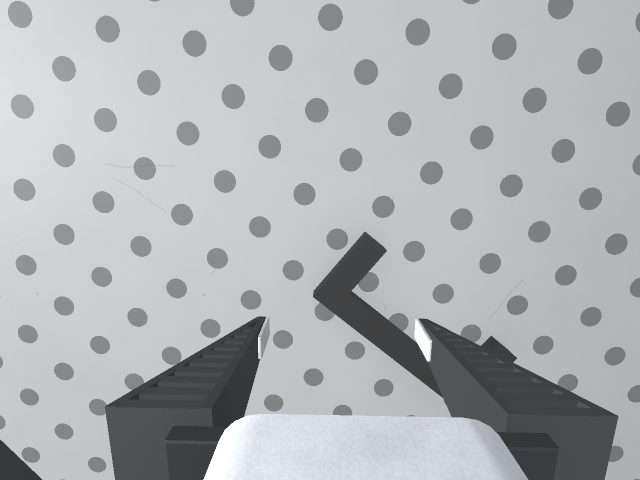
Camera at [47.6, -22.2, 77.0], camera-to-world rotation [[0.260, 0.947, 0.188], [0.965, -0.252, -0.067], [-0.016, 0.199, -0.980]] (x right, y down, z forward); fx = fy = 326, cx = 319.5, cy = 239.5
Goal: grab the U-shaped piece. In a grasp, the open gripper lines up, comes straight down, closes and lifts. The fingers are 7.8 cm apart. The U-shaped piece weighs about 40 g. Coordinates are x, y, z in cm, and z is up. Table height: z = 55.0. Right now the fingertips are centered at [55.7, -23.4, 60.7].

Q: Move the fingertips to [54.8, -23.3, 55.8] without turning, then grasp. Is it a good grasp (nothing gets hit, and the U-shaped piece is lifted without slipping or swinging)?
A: Yes
